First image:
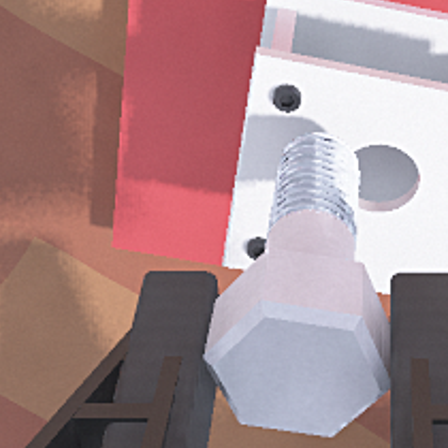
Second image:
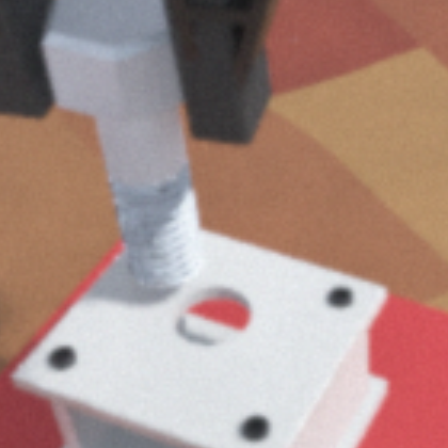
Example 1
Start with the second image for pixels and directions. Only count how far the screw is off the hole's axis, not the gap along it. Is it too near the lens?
No
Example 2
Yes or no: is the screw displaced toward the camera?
No
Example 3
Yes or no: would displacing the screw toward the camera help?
Yes
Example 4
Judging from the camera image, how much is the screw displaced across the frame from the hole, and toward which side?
5.4 mm toward the left
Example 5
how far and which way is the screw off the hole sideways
5.4 mm left
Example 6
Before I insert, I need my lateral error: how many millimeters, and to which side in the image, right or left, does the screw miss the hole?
5.4 mm, left
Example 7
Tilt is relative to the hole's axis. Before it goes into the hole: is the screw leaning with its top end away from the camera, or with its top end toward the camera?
away
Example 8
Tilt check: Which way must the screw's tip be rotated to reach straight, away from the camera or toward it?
The tip must be rotated 2° away from the camera.
